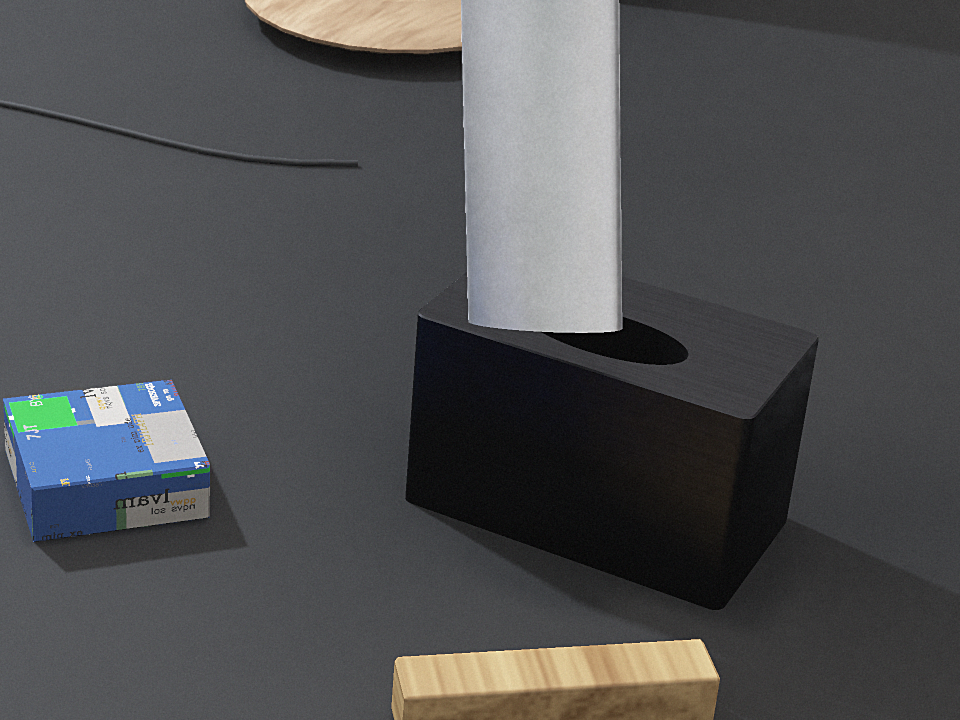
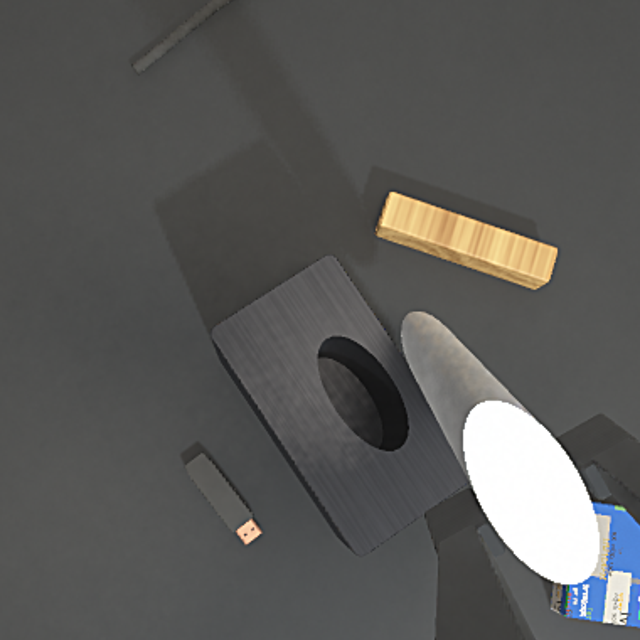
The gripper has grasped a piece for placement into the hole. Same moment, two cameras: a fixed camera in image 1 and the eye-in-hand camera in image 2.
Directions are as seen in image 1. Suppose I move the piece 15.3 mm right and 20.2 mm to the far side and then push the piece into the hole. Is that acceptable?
No. Swing the piece's rear end 7° right and 19° to the near side, pivoting on its tip. Then make that move, and push it straight in.
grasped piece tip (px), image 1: (544, 324)
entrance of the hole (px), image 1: (605, 333)
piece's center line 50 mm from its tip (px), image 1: (540, 117)
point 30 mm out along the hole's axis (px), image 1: (618, 227)
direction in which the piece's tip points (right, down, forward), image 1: [0.02, 0.98, 0.18]
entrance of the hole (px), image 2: (363, 393)
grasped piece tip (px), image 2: (440, 365)
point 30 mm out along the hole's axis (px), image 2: (376, 384)
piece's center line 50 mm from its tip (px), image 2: (468, 405)
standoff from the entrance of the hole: 11.5 mm
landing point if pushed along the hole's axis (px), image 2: (432, 369)
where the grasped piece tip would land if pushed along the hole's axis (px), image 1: (539, 366)
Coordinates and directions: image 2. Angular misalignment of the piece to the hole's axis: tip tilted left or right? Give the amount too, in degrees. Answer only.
right, 4°
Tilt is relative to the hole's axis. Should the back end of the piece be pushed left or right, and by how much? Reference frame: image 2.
Right, 4°
